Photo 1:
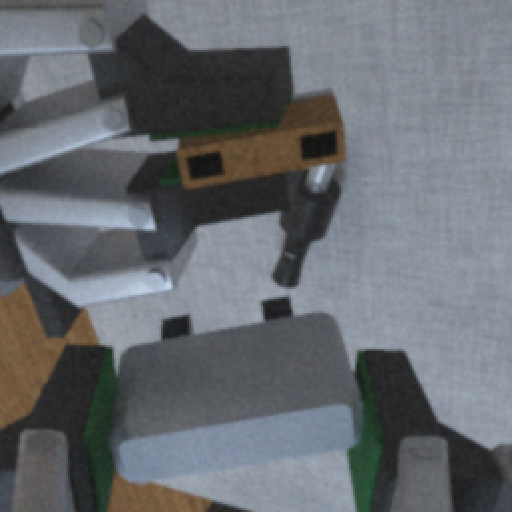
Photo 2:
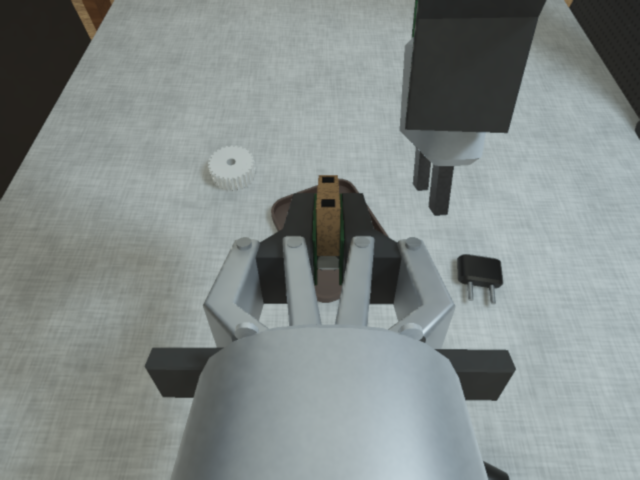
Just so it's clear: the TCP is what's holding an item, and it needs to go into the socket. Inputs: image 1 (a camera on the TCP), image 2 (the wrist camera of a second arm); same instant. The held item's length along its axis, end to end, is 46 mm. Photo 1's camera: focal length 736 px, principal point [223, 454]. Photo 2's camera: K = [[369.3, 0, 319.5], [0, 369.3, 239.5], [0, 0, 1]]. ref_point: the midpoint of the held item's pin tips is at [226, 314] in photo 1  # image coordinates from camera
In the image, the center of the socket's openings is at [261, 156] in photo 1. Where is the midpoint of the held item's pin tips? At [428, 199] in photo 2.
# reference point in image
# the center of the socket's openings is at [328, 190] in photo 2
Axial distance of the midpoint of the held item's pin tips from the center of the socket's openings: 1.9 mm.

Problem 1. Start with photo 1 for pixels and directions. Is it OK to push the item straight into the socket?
No. Tilt the item's tail end 3 deg left, pivoting on its tip. Shift the item 7.0 mm right and 33.5 mm closer to the camera. Then push it straight in.
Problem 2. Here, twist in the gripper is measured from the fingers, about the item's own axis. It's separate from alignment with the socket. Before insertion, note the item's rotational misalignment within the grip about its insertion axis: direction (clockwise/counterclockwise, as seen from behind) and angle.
Counterclockwise, 11°
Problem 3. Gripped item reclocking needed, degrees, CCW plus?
-11°
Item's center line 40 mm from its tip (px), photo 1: [234, 423]
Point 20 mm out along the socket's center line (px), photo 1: [263, 197]
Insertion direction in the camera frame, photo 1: [0.02, -0.66, 0.75]
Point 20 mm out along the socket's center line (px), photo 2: [328, 133]
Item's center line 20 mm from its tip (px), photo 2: [434, 135]
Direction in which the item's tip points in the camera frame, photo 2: [0.03, 0.90, 0.44]
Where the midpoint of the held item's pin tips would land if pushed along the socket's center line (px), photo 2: [427, 204]
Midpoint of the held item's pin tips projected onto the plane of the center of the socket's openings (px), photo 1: [227, 309]
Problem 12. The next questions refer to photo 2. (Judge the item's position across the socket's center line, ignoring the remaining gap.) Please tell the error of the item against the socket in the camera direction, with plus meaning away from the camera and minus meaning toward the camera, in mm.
-8.0 mm
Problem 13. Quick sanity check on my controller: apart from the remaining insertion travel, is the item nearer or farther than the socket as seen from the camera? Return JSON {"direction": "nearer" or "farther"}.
{"direction": "nearer"}
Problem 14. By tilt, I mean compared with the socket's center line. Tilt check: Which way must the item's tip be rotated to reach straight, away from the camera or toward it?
The tip must be rotated 3° away from the camera.
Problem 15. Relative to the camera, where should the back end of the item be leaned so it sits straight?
Toward the camera
